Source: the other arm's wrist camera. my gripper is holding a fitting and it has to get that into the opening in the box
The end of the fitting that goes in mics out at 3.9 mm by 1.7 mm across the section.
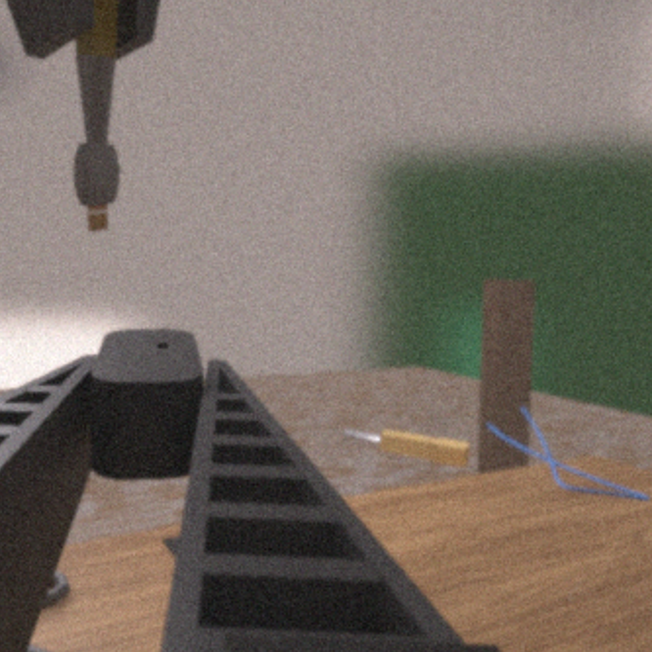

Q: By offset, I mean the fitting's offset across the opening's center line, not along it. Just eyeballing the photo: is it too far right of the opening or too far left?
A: It's too far left.
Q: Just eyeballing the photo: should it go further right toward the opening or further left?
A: It should go further right.
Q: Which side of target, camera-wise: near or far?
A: Far.
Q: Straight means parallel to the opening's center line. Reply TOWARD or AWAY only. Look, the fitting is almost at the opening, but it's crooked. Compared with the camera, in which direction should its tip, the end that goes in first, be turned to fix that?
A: TOWARD
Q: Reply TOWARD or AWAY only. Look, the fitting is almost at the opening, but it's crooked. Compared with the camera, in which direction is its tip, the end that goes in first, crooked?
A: AWAY
